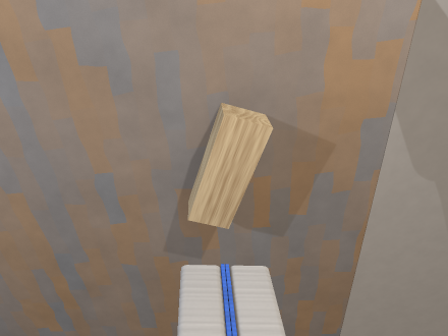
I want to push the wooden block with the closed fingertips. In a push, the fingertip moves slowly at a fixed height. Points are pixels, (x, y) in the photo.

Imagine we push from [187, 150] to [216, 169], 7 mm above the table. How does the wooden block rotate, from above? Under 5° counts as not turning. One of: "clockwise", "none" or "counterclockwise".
counterclockwise
